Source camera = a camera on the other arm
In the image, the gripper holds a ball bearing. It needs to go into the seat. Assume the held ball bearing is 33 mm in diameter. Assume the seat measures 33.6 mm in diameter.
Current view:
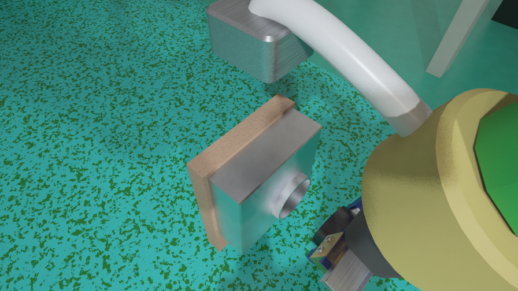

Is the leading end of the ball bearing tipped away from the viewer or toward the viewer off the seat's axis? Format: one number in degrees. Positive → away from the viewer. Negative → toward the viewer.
1

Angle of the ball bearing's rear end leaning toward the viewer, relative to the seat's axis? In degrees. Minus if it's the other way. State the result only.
1

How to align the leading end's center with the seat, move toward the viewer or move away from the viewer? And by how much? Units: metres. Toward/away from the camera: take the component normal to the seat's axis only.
Can't tell exactly from this view: somewhere between 0.007 m toward and 0.006 m away. A closer look or another angle would help.

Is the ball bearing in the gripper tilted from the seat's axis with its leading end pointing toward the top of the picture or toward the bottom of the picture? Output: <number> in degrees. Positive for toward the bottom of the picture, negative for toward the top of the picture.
-7

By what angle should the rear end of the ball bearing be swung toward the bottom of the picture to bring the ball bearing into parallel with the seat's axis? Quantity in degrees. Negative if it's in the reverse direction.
-7

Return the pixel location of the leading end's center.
(328, 223)

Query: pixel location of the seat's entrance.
(295, 199)

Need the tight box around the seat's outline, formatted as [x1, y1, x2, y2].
[280, 179, 309, 218]

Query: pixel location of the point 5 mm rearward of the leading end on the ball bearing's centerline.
(333, 228)

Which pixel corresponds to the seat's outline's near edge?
(290, 195)

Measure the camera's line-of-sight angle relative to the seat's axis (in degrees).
77 degrees

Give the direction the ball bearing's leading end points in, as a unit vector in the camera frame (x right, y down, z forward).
[-0.66, -0.61, 0.44]

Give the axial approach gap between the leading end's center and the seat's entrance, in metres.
0.027 m

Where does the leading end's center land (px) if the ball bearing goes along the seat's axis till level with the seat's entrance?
(296, 199)

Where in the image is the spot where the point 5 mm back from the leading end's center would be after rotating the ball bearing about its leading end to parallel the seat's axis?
(334, 228)
